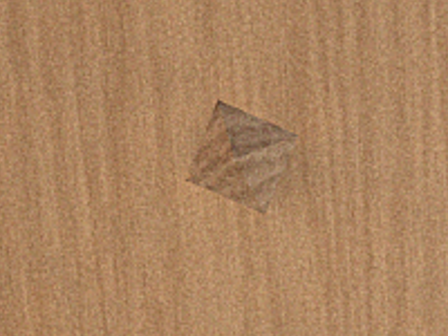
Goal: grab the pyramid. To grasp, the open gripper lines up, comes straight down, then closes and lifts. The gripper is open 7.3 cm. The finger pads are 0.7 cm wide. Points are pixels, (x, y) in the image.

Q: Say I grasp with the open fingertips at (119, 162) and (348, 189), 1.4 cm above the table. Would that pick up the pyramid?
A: No
